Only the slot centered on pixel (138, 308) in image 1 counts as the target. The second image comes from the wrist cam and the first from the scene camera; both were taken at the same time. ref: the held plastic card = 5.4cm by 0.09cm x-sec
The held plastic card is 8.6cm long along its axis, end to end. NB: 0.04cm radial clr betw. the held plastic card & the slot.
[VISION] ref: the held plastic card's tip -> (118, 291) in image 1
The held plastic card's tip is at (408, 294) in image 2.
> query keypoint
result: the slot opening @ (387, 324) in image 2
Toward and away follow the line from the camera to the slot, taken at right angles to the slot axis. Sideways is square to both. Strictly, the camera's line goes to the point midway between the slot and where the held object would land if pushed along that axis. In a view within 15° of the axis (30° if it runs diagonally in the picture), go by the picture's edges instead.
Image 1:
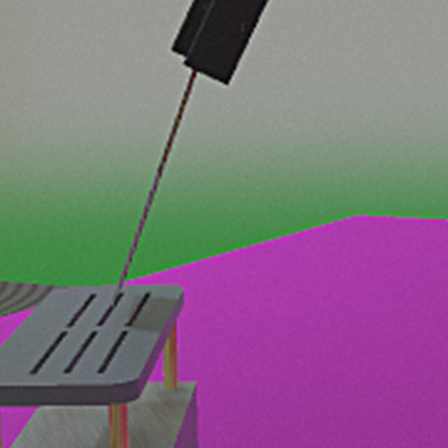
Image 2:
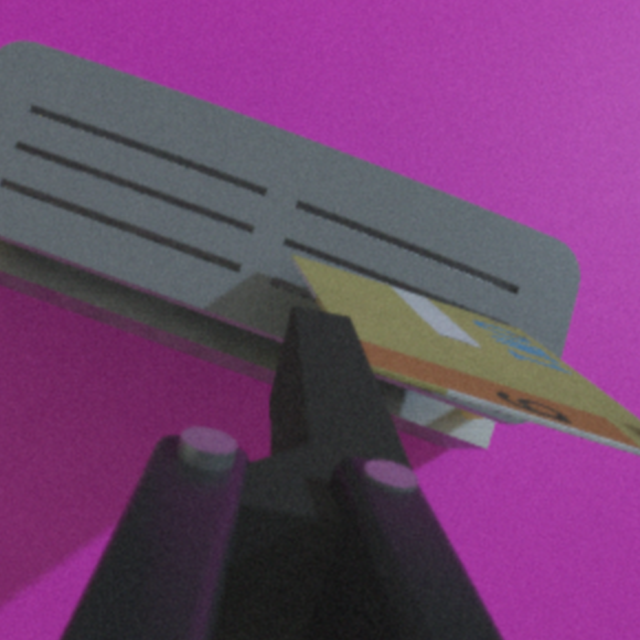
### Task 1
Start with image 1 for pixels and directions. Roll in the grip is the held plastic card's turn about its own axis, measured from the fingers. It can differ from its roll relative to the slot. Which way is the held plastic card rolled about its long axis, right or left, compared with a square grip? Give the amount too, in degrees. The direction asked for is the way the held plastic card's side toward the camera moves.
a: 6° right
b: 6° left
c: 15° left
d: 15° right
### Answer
b
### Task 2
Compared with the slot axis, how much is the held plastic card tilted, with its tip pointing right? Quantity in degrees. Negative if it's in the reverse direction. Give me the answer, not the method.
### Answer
-21
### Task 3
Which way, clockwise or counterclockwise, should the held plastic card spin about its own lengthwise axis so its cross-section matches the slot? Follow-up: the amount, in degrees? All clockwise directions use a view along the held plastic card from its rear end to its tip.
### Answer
3° clockwise
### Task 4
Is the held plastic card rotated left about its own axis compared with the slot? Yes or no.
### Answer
no
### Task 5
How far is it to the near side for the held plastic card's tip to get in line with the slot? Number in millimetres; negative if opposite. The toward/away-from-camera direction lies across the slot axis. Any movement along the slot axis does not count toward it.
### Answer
2.0
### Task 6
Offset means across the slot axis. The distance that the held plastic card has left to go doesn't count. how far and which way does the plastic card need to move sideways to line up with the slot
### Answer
6.3 mm right
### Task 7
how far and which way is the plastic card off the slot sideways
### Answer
6.3 mm left
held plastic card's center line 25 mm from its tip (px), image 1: (144, 217)
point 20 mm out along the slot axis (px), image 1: (136, 245)
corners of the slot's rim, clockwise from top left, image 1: (145, 293), (150, 292), (131, 325), (125, 325)
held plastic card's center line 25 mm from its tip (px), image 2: (436, 319)
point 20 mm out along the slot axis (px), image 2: (417, 310)
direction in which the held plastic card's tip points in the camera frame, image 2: [0.11, -0.19, 0.98]
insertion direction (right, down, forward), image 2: [0.00, 0.17, 0.99]
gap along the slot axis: 5.3 mm
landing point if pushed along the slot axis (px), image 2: (401, 297)
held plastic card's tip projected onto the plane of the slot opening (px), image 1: (118, 308)
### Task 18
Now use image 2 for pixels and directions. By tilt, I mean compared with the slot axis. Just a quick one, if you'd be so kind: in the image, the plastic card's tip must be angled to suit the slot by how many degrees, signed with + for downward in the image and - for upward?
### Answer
+16°
